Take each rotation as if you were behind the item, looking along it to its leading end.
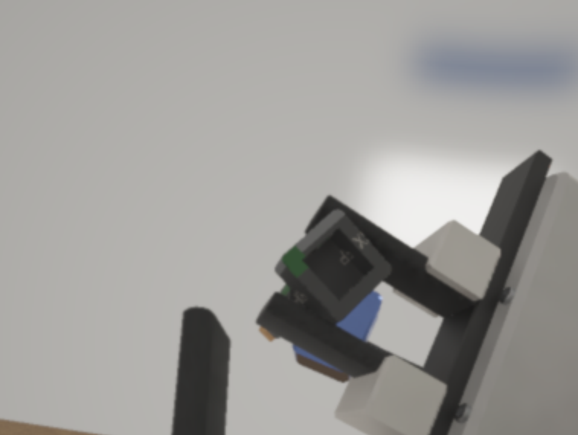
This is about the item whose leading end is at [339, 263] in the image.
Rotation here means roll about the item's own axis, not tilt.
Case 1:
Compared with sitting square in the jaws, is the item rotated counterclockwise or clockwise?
counterclockwise

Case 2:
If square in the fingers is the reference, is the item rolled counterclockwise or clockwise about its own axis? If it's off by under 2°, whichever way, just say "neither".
counterclockwise
